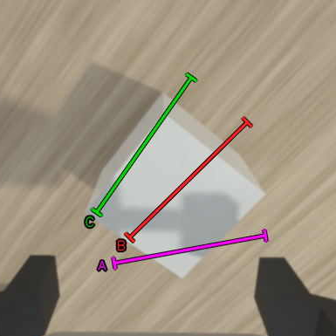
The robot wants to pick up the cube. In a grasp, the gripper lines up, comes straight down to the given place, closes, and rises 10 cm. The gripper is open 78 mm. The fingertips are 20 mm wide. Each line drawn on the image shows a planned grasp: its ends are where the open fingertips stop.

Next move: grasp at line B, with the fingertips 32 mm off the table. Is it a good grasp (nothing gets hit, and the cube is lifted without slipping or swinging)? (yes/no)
yes
